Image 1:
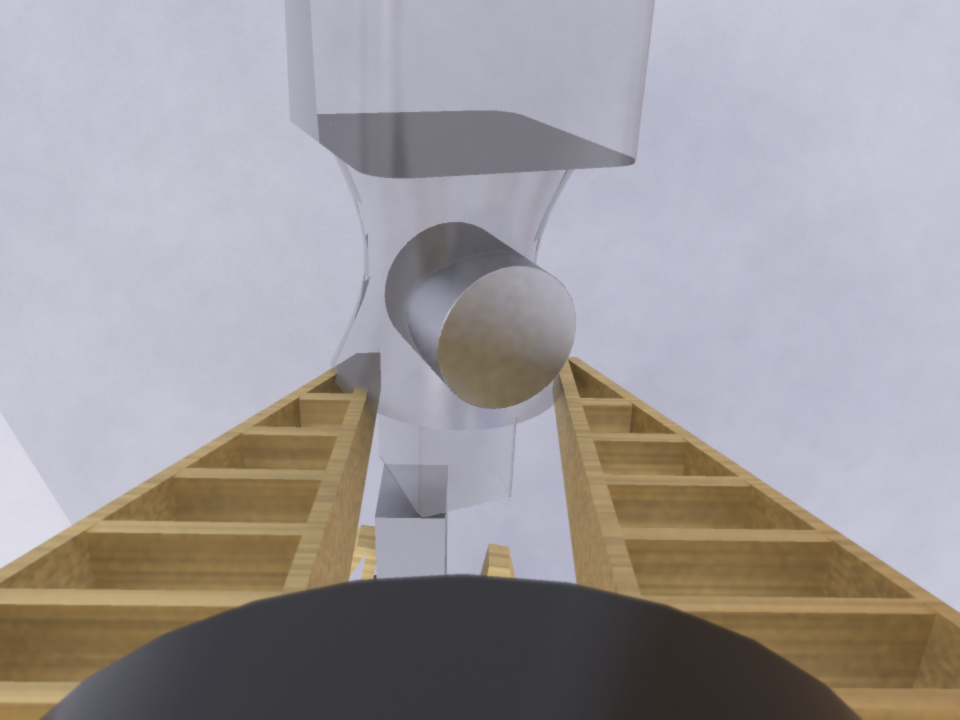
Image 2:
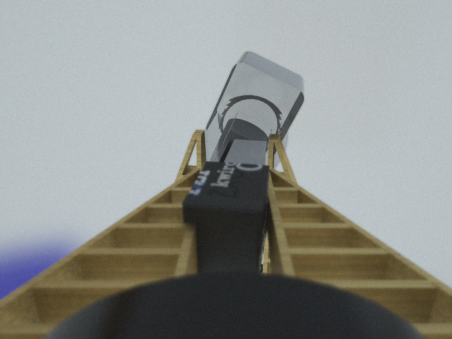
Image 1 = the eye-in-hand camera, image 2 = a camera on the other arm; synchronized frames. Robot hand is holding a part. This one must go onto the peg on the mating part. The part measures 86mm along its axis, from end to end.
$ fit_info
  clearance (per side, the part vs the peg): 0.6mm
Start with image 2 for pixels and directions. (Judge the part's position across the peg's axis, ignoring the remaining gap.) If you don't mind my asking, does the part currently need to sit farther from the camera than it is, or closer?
closer
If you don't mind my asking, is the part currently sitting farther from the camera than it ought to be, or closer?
farther
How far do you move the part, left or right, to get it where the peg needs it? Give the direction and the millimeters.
4 mm right
